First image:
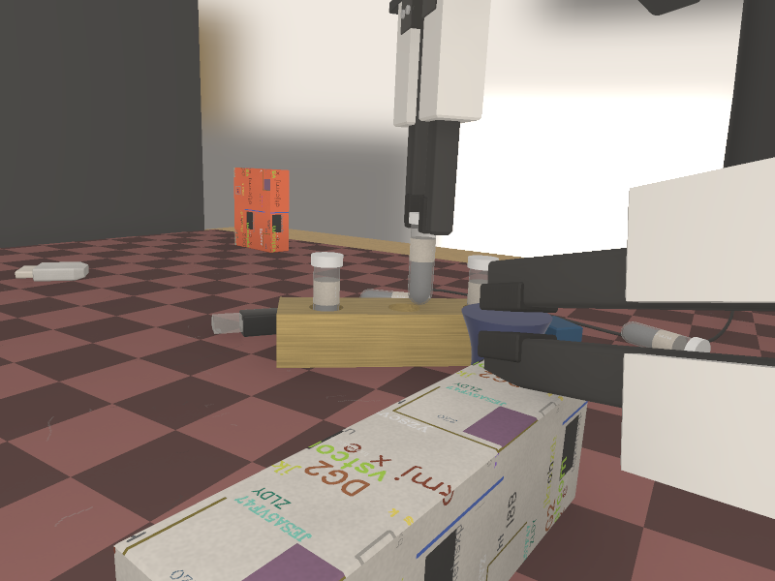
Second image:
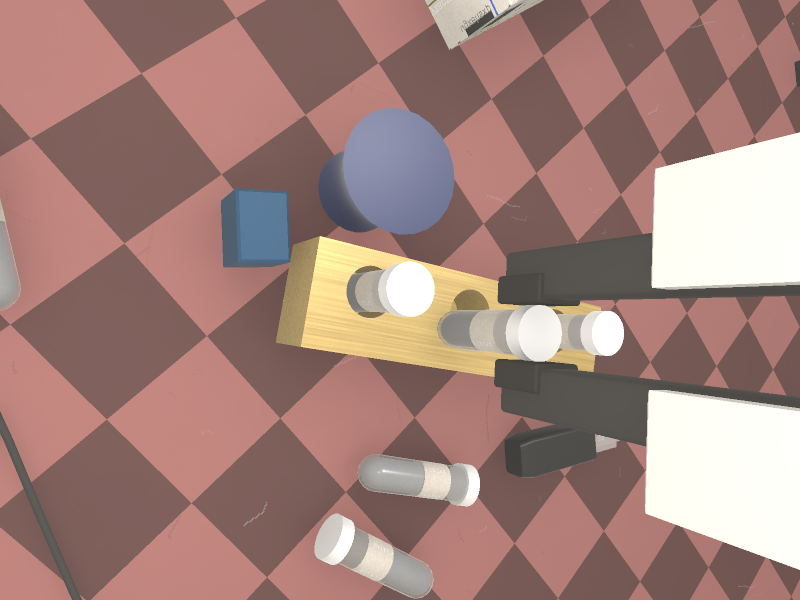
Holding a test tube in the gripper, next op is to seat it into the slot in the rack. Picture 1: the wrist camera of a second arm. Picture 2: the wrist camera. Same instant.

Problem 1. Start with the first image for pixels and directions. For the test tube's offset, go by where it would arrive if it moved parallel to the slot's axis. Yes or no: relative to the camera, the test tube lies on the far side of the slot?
Yes

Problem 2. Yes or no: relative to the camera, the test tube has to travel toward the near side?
Yes

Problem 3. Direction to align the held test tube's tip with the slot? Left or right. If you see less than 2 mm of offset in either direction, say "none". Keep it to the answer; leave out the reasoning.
Left
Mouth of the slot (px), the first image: (404, 307)
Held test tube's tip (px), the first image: (419, 304)
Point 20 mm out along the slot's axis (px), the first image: (406, 267)
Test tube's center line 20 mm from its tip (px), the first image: (421, 265)
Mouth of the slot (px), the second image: (470, 313)
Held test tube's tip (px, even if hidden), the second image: (446, 328)
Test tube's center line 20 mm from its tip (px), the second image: (481, 330)
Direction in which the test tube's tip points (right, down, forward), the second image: [-0.47, 0.02, 0.88]
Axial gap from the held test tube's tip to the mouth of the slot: 0 mm
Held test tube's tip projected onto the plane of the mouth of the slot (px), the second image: (445, 328)
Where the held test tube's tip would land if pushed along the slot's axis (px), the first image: (419, 304)
